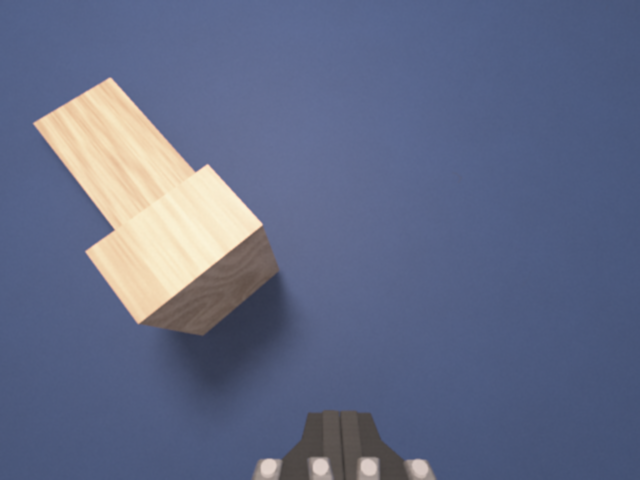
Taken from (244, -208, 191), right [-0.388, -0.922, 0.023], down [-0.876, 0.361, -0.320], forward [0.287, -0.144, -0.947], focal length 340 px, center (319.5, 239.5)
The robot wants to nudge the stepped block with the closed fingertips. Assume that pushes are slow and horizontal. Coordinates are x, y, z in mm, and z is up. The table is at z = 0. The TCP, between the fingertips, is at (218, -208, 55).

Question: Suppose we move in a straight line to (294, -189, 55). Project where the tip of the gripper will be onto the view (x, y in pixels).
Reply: (223, 255)

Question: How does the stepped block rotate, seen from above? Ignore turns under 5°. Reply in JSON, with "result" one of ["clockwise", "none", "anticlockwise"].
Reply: {"result": "none"}

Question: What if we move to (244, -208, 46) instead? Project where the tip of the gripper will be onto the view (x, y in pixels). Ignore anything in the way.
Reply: (311, 354)

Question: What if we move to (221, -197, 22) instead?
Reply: (309, 414)

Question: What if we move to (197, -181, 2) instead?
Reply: (297, 472)

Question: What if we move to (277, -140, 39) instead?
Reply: (134, 345)

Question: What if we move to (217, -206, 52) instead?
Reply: (334, 430)

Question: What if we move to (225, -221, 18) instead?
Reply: (353, 382)
